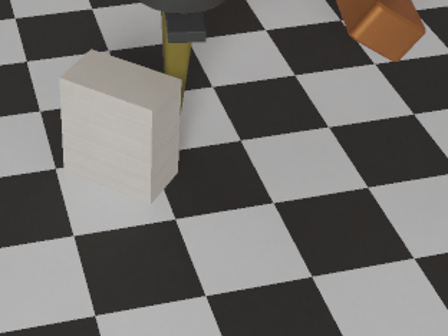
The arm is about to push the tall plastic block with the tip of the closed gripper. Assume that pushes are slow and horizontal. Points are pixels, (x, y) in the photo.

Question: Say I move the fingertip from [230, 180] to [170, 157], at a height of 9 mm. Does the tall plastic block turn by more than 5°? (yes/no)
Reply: yes

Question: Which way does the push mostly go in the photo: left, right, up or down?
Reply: left
